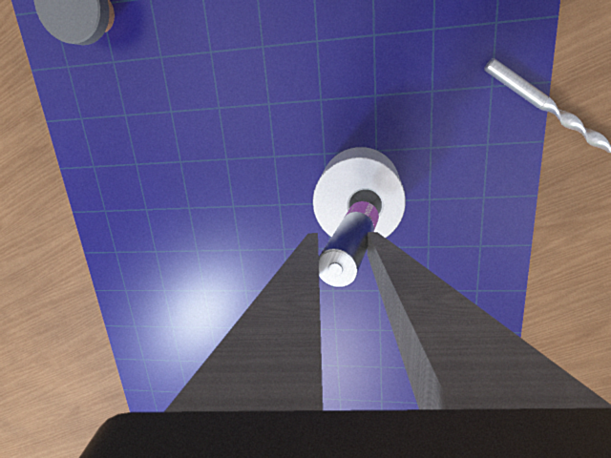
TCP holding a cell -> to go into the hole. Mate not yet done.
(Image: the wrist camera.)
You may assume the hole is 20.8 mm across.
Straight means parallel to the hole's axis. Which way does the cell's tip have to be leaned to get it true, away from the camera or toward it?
Away
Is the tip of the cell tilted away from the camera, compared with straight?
No
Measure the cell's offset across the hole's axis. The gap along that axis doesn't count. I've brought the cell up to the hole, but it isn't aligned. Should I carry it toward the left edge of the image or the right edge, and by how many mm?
The right edge, 1.0 mm
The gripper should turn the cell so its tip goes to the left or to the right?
So the tip goes to the left.
